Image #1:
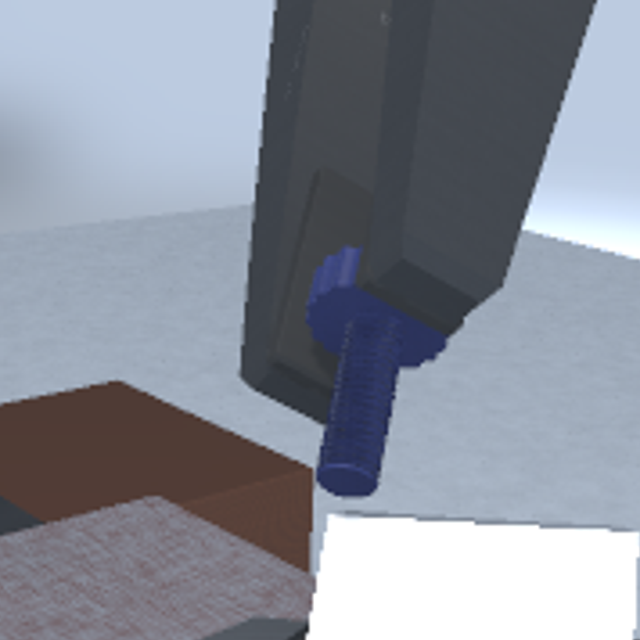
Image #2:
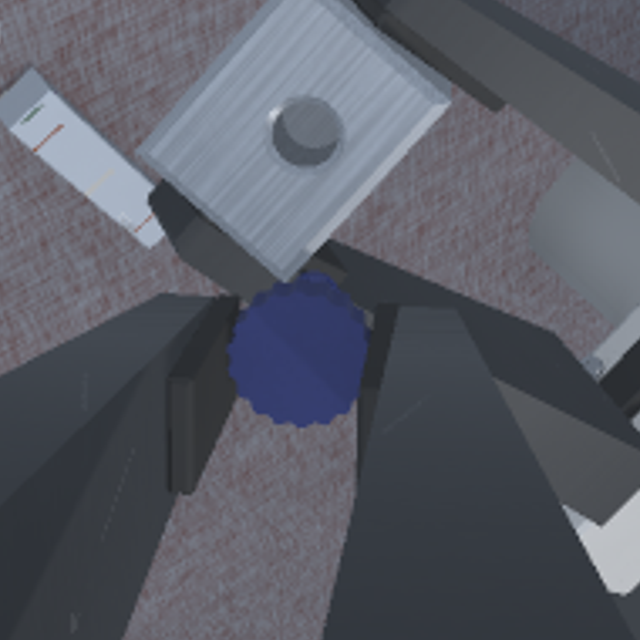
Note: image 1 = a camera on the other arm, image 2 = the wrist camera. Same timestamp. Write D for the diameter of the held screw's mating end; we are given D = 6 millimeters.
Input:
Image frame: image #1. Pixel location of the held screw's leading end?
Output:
[346, 483]

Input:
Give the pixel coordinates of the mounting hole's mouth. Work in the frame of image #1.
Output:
[496, 563]

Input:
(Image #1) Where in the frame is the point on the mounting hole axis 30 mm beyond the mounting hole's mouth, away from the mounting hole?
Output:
[522, 322]

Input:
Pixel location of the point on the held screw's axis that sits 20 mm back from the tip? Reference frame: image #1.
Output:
[380, 310]

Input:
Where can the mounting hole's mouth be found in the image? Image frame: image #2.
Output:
[304, 136]

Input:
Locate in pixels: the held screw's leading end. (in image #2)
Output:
[314, 295]

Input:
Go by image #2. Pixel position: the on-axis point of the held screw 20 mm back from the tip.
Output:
[301, 352]

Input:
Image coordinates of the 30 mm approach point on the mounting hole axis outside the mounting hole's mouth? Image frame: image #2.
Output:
[273, 195]

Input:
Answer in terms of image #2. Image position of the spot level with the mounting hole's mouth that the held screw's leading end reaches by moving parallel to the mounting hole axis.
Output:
[314, 294]

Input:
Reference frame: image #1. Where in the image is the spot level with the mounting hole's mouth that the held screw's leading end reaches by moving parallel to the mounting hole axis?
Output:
[345, 485]

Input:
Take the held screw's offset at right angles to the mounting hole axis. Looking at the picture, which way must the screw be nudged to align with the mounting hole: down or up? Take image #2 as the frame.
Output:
Up

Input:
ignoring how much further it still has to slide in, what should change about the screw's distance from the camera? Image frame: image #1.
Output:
make it farther

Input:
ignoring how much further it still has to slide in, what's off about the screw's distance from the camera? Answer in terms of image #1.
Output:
it's too close
